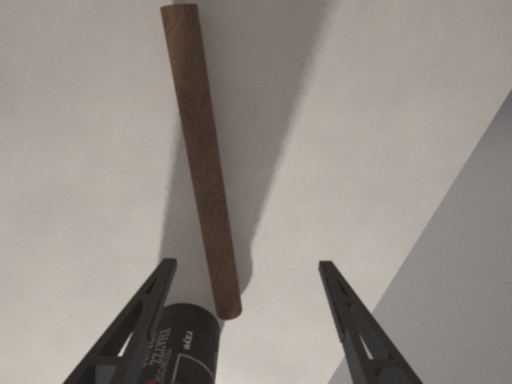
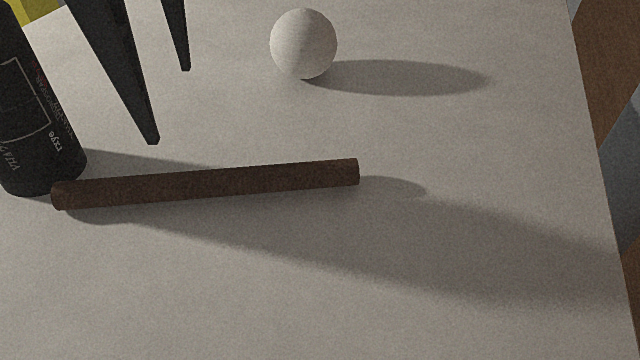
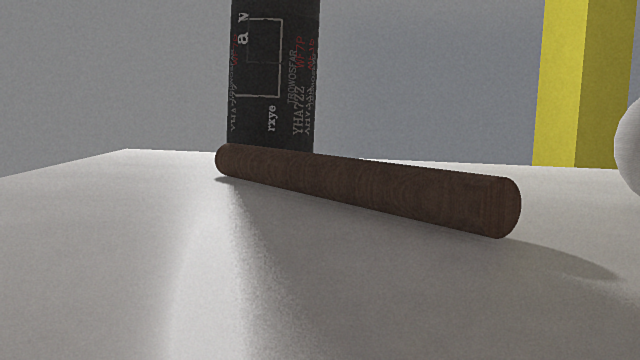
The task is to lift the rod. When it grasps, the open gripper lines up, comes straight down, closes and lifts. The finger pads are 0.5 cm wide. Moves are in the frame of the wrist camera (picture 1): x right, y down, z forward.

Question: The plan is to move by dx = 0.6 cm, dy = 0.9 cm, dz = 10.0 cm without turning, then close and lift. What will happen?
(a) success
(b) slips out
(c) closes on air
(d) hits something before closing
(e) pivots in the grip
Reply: d

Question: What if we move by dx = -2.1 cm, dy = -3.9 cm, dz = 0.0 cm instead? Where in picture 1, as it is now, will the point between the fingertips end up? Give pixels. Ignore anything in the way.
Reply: [200, 176]

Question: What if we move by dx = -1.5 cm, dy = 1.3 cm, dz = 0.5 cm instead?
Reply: [215, 290]

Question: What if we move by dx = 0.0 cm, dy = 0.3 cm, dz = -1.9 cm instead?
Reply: [246, 281]
